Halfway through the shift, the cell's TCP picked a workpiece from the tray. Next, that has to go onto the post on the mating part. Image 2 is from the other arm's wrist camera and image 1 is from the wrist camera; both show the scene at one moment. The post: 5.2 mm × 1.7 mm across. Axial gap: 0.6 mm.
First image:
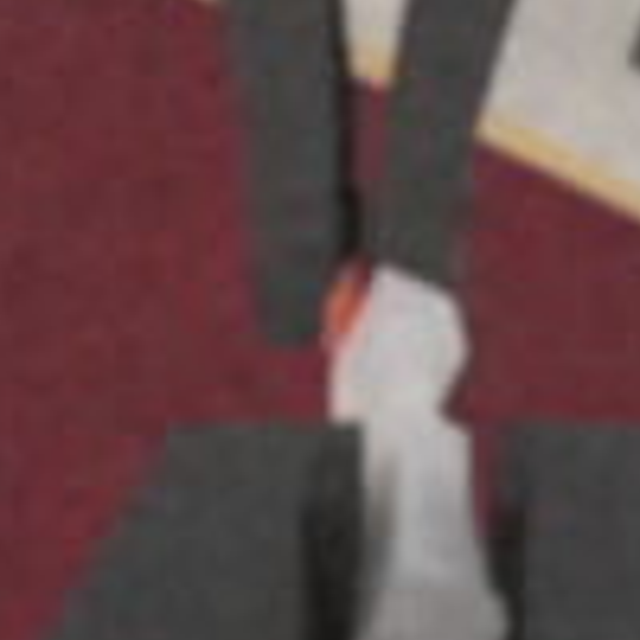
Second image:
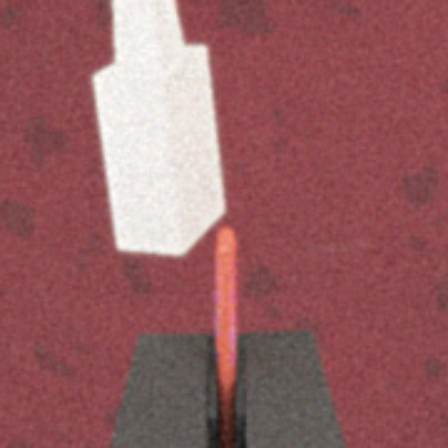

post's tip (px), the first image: (335, 327)
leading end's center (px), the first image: (392, 334)
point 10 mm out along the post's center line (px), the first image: (324, 354)
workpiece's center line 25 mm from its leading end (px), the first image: (401, 414)
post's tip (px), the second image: (225, 237)
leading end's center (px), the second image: (172, 231)
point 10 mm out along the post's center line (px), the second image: (224, 144)
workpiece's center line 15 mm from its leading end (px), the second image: (154, 90)
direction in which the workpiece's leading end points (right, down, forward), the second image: [0.10, 0.95, 0.31]
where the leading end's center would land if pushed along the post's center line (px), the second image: (172, 236)
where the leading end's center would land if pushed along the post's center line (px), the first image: (392, 333)

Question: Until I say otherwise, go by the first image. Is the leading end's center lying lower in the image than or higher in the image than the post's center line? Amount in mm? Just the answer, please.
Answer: 0.6 mm lower

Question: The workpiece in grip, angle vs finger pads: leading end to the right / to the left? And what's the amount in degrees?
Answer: 5.4 degrees left

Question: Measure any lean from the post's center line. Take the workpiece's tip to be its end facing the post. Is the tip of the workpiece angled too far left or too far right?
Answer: Too far left

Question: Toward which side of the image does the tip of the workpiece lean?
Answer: Left

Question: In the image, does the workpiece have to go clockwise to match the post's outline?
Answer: No.

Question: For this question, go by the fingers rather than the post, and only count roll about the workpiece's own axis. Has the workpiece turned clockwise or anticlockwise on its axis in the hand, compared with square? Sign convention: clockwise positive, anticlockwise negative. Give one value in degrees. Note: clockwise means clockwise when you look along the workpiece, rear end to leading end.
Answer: 26.4

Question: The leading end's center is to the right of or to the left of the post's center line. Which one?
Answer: right

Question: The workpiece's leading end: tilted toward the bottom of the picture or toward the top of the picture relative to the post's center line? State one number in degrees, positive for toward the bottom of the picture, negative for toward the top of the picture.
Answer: -0.9

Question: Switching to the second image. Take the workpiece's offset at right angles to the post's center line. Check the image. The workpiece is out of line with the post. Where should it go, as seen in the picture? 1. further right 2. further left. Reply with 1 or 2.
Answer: 1

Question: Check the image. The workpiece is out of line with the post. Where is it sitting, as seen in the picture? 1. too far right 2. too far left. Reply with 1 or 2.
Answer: 2

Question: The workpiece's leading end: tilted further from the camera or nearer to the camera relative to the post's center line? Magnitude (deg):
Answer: 0.7 degrees nearer
